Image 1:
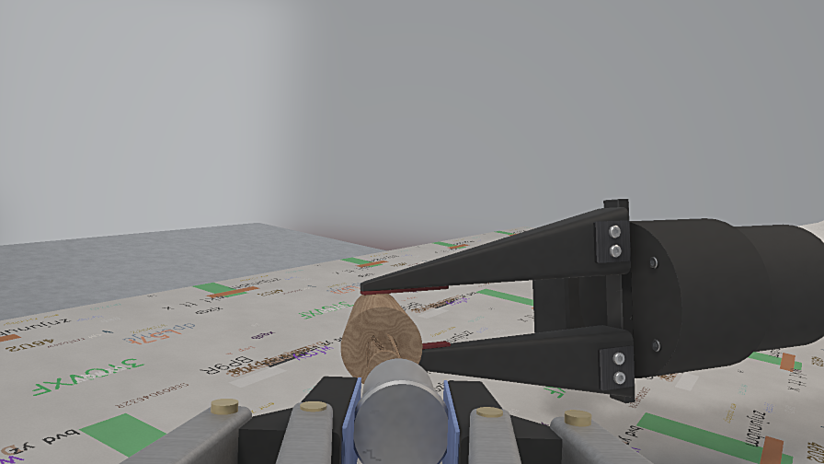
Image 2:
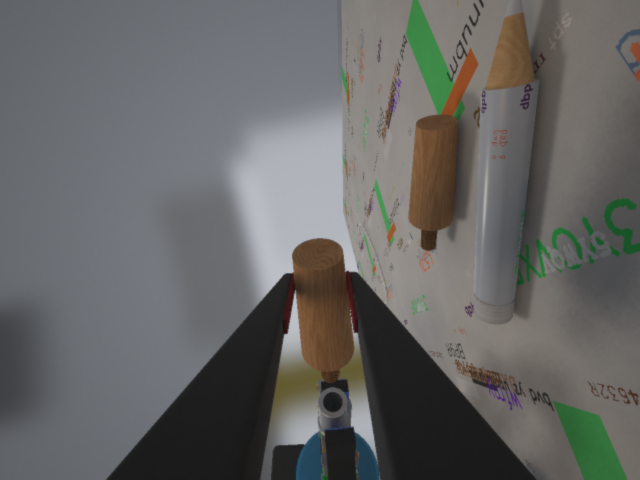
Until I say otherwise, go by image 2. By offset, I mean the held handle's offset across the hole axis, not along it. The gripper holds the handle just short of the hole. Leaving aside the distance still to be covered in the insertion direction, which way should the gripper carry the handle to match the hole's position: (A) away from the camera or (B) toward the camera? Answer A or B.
B

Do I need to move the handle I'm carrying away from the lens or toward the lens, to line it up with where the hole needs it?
I need to move it toward the lens.

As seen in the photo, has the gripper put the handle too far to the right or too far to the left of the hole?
It has put it too far to the left.

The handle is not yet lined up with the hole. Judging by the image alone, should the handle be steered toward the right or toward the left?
Toward the right

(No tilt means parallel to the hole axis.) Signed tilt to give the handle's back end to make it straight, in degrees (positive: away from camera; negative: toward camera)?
-2°

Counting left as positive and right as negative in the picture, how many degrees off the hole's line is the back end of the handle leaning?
2°

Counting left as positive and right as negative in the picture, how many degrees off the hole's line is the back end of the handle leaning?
2°

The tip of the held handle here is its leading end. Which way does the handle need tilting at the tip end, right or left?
Left
